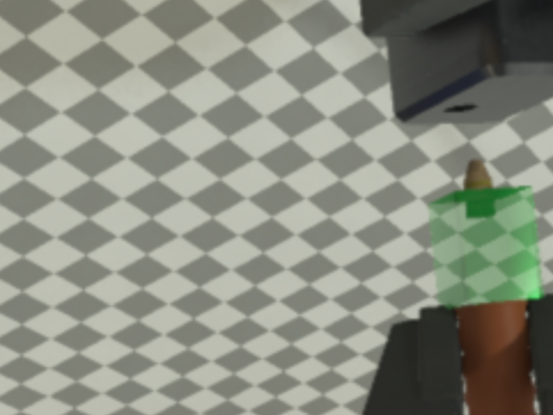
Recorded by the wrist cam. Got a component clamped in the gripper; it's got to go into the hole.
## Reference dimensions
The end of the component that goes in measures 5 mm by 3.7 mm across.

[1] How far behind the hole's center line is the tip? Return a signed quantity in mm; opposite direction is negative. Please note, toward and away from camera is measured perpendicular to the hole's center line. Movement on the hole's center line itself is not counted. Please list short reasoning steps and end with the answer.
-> Tip at (475, 160), hole at (460, 108)
Gap along the axis ≈ 7.5 mm
Pushed straight in, it lands at (469, 106)
Its miss has a component of 1.0 px toward the viewer
Scale that way ≈ 1.29 px/mm
Offset = 1.0 / 1.29 = 0.8 mm
Answer: -0.8
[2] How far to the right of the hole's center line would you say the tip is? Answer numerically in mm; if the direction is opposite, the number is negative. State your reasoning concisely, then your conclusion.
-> Tip at (475, 160), hole at (460, 108)
Gap along the axis ≈ 7.5 mm
Pushed straight in, it lands at (469, 106)
Its miss has a component of 9.2 px to the right
Scale that way ≈ 7.2 px/mm
Offset = 9.2 / 7.2 = 1.3 mm
Answer: +1.3
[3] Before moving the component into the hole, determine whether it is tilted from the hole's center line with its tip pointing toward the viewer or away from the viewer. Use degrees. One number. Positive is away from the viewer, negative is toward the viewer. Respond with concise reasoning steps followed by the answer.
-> If it were straight, the component would be seen about 82° from end-on
It's seen about 82° from end-on
Its back end leans 82 - 82 = 0°
Answer: 0
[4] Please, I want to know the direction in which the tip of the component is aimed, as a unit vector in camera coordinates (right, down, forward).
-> [-0.10, -0.99, 0.01]
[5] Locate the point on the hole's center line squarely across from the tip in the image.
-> (466, 161)
